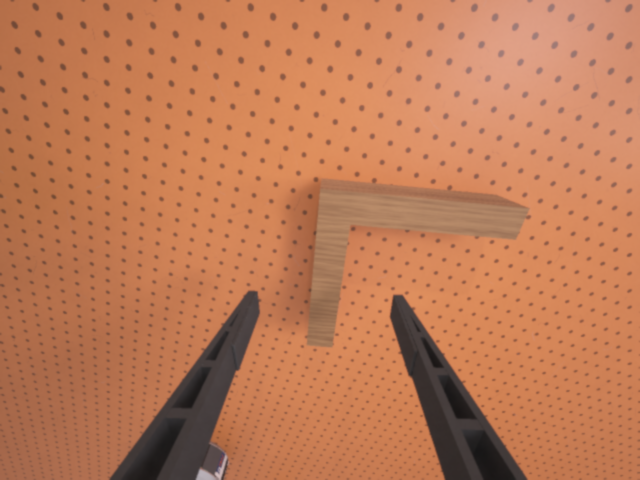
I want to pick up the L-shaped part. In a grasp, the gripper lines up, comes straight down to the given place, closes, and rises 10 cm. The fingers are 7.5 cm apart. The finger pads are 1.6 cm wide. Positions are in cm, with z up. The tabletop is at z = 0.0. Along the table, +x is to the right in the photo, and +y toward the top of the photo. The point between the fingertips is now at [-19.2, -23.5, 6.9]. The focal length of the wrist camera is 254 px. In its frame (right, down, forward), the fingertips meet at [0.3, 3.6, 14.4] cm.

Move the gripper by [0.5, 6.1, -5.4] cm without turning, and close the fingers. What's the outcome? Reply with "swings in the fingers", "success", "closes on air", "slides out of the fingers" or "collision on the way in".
collision on the way in
